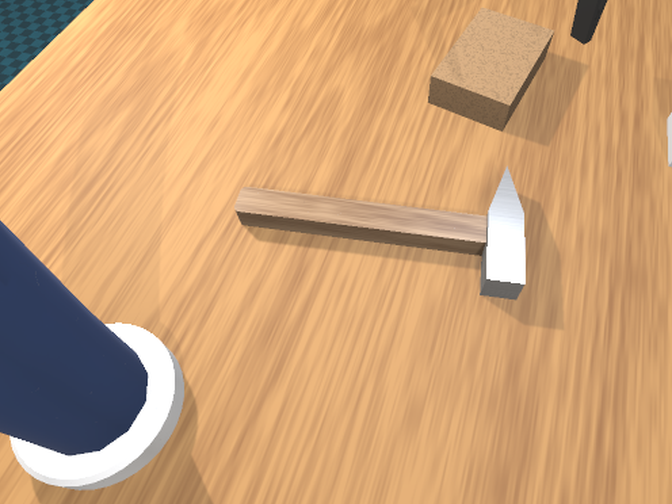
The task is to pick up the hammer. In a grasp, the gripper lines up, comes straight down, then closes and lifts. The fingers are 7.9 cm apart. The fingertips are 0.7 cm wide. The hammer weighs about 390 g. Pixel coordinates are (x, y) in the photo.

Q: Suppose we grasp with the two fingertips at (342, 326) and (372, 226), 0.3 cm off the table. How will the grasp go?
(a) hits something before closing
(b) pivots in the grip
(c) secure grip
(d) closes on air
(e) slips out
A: a
